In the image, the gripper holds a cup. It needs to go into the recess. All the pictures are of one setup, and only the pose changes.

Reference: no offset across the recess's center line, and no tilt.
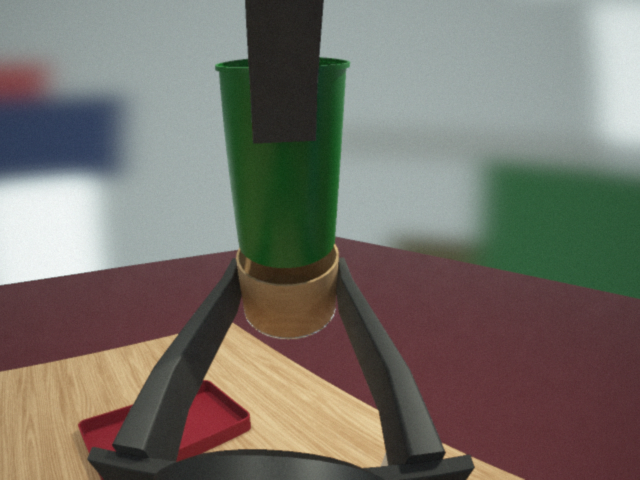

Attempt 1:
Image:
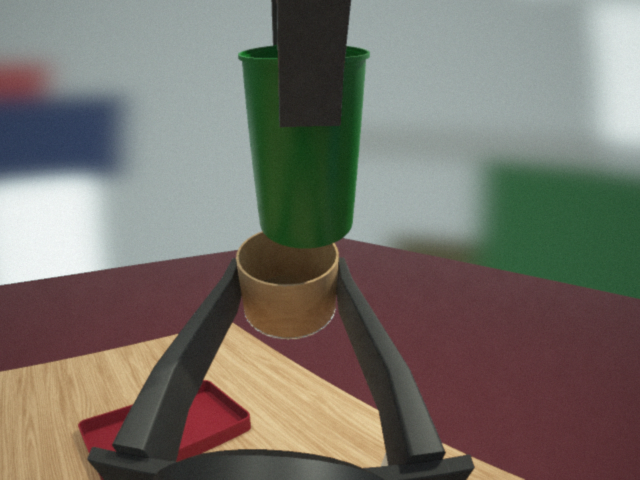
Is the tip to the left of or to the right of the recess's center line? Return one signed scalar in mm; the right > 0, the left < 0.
11

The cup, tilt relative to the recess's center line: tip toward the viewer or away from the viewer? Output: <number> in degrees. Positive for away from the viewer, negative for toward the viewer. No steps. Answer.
4
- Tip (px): (306, 219)
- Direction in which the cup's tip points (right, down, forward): [0.00, 0.79, 0.61]

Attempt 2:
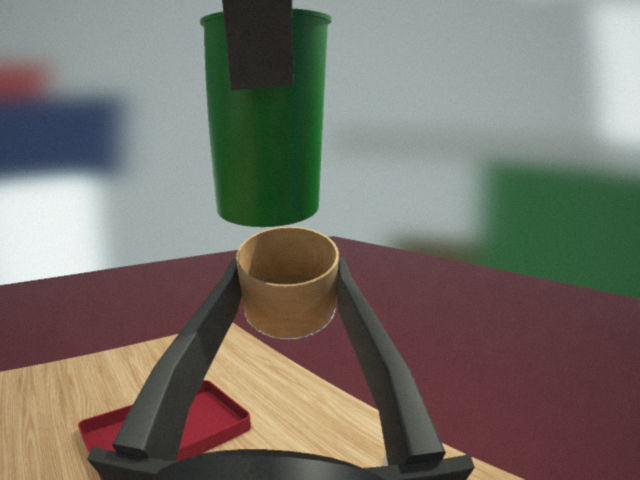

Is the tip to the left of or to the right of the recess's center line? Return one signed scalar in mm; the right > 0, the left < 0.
-9

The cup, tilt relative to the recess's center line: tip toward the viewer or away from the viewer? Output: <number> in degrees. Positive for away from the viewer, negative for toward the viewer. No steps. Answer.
-6
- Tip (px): (267, 205)
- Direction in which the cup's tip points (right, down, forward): [-0.02, 0.88, 0.47]
